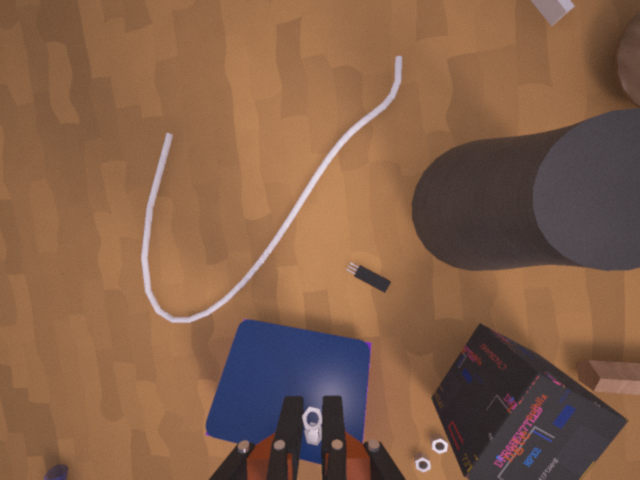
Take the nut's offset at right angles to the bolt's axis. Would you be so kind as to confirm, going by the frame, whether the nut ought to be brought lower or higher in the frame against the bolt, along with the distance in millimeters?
Lower, 8 mm
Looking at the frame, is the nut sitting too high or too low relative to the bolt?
Too high
